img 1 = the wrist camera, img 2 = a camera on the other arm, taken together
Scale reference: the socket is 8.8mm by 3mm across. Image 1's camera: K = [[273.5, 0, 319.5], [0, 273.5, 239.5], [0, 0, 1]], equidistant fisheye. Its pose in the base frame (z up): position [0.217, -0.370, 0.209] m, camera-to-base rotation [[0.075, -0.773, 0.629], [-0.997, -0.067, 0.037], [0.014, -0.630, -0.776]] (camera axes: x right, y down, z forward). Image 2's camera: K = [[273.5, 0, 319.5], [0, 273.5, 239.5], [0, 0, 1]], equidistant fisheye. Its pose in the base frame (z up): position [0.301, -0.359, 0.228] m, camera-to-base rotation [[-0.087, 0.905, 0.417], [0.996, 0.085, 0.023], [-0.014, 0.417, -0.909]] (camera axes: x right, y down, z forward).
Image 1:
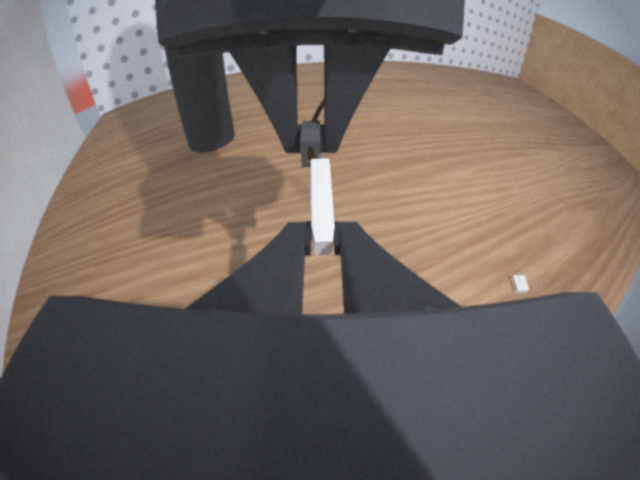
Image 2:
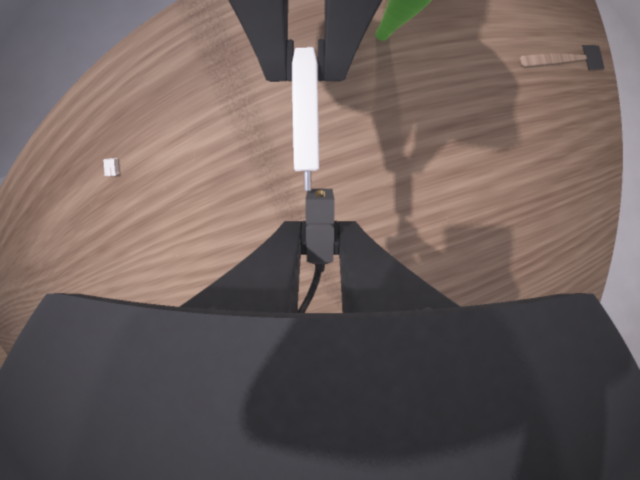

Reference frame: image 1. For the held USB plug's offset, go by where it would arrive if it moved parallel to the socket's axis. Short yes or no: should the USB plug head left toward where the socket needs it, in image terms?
Yes
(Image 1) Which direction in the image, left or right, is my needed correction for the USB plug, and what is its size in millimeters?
Left, 4.2 mm
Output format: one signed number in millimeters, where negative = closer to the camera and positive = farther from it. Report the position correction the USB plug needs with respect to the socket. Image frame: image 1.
-1.8
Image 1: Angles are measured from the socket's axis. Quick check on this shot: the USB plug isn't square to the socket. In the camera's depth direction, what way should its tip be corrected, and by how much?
Away from the camera, 6°
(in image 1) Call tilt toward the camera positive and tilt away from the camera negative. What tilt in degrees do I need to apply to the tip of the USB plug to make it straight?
-6°
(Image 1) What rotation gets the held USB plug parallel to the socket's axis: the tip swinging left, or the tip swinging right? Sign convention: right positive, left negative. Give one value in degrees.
1
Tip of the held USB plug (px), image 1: (319, 159)
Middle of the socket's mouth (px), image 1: (310, 154)
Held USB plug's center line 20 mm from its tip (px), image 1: (320, 189)
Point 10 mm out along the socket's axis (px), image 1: (310, 167)
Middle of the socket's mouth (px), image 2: (320, 193)
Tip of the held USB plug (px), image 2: (307, 189)
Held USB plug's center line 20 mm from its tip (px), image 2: (306, 131)
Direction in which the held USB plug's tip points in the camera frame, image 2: [0.02, 0.95, 0.31]
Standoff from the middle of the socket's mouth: 1.0 mm
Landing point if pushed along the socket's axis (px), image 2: (308, 192)
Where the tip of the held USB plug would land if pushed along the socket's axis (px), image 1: (319, 158)
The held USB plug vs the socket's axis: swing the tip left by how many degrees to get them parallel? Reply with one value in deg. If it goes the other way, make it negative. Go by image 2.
1
